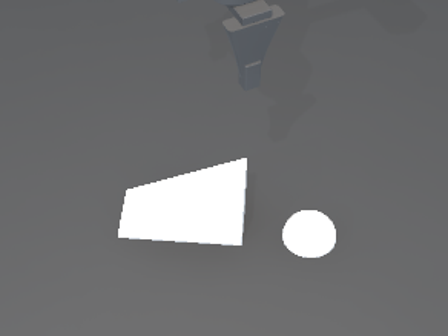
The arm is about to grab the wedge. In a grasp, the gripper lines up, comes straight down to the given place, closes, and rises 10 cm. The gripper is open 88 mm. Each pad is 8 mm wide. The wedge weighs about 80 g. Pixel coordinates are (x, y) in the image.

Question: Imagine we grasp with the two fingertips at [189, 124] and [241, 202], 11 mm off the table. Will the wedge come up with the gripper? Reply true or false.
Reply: false
